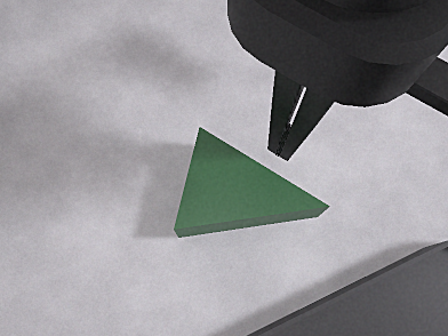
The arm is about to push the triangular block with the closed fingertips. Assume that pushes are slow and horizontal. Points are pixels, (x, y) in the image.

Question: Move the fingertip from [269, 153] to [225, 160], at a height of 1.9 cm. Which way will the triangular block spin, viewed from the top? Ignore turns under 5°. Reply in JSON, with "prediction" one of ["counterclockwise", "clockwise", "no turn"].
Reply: {"prediction": "counterclockwise"}
